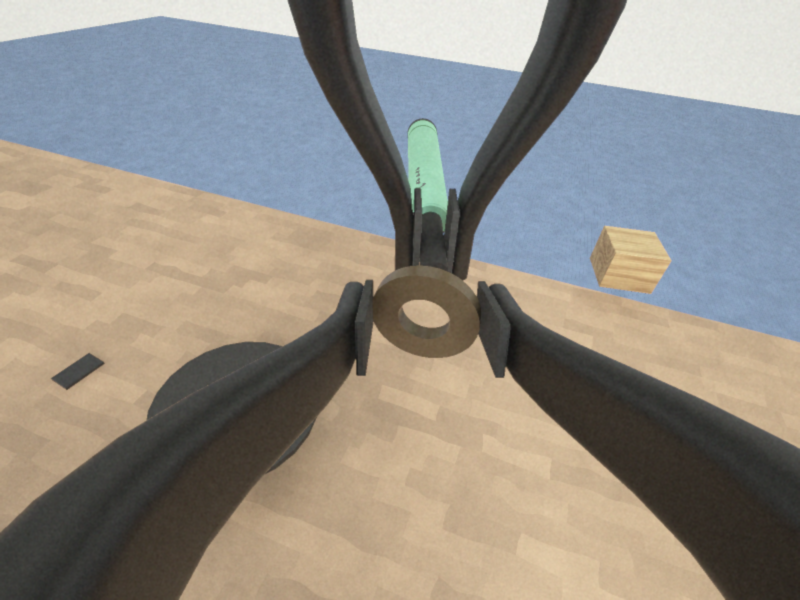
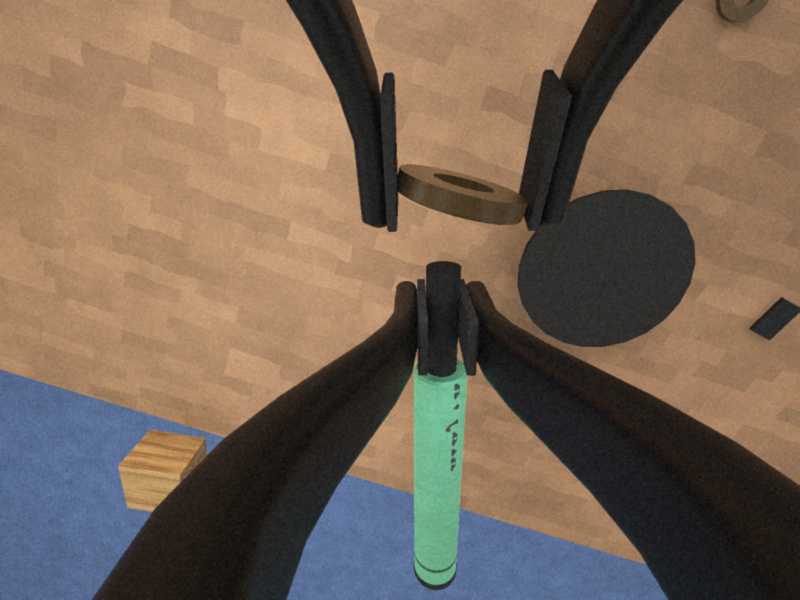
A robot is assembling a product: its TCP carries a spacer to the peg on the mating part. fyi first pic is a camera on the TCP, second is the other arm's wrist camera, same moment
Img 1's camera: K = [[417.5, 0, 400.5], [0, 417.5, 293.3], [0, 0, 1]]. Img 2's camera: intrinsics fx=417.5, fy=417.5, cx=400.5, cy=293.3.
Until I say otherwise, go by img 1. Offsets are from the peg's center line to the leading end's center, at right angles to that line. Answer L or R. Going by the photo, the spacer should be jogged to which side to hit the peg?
R
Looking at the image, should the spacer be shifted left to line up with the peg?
No
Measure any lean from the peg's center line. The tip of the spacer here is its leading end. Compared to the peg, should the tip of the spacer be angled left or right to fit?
Left.
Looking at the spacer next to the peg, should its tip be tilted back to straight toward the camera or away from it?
Its tip should be tilted back toward the camera.
